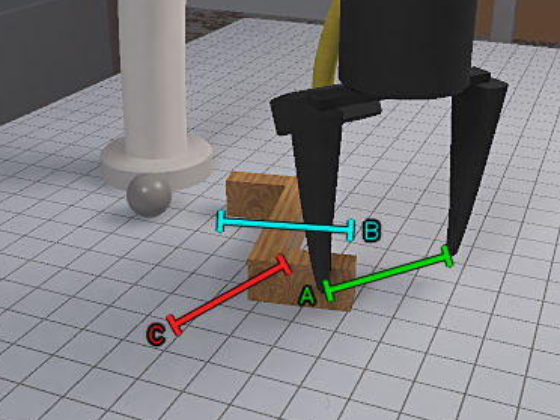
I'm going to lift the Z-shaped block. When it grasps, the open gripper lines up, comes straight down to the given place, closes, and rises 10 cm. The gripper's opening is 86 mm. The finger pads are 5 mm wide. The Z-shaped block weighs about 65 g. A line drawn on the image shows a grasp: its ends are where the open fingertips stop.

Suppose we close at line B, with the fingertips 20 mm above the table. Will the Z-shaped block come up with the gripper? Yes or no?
Yes
